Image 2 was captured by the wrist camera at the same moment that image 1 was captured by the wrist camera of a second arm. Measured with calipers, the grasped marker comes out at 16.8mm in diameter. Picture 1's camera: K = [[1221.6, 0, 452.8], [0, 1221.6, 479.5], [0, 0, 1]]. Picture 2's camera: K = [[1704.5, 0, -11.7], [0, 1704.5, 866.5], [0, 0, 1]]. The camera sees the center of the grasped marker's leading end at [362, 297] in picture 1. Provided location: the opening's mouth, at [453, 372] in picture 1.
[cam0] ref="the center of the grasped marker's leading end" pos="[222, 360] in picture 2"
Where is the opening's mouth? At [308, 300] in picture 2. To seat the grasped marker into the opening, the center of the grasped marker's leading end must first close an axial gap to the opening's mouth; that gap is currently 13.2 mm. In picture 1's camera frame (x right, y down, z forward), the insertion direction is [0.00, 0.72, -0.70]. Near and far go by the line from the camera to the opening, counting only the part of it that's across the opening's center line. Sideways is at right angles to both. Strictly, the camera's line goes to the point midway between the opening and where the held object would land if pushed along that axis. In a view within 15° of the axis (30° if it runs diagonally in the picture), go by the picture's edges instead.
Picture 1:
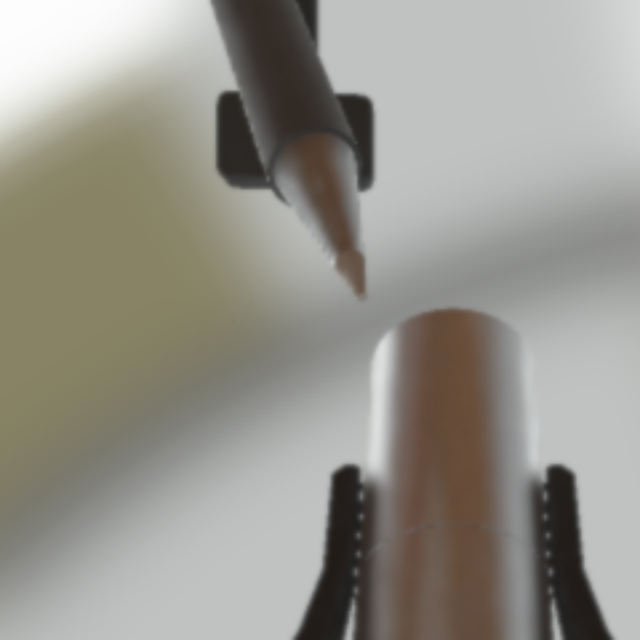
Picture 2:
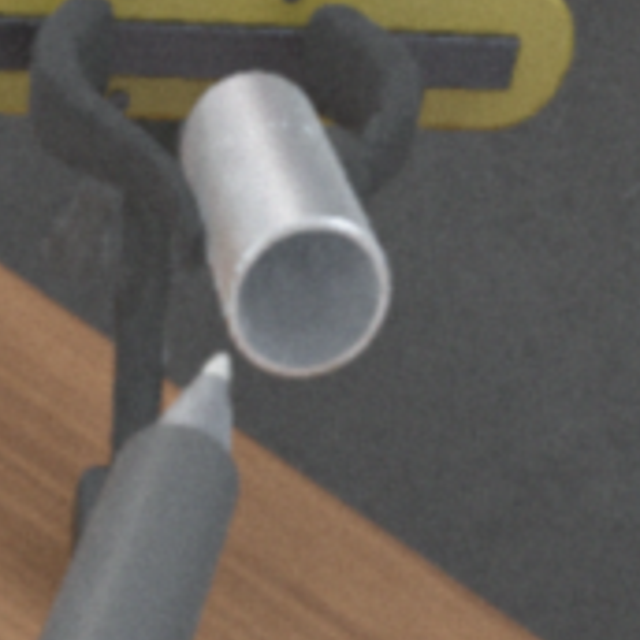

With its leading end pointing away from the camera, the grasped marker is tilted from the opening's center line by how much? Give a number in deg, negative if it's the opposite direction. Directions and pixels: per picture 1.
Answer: 1

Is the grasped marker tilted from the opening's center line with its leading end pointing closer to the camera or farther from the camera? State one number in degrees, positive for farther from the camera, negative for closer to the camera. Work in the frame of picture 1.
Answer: 1

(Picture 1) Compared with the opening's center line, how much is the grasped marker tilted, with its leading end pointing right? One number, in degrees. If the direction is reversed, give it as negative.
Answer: 16

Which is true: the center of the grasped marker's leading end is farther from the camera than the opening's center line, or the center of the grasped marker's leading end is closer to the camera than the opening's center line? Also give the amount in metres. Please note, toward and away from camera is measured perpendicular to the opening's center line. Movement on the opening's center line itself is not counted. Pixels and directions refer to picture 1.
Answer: Closer, 0.003 m

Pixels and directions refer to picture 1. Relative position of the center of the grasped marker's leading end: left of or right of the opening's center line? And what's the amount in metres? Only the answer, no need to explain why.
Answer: Left, 0.014 m

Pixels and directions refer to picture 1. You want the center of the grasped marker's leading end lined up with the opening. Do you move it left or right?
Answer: Right

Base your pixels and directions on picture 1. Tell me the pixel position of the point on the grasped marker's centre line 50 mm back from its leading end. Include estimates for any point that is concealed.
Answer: [299, 128]

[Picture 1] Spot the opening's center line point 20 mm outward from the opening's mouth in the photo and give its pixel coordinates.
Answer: [453, 290]

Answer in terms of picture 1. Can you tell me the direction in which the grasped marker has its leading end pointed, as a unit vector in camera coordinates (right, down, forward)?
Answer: [0.28, 0.71, -0.65]

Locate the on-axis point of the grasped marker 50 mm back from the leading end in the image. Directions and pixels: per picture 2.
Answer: [156, 536]

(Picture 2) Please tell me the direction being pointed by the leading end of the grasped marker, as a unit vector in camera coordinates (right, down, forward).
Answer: [0.26, -0.65, 0.71]

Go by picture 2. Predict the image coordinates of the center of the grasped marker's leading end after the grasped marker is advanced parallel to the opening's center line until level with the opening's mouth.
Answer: [211, 322]

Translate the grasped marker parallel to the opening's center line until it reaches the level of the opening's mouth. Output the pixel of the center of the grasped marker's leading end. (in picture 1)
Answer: [357, 352]

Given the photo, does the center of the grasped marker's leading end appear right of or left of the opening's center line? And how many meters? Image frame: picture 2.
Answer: Left, 0.014 m

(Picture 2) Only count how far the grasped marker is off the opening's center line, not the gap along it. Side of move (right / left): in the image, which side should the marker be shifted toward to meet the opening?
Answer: Right
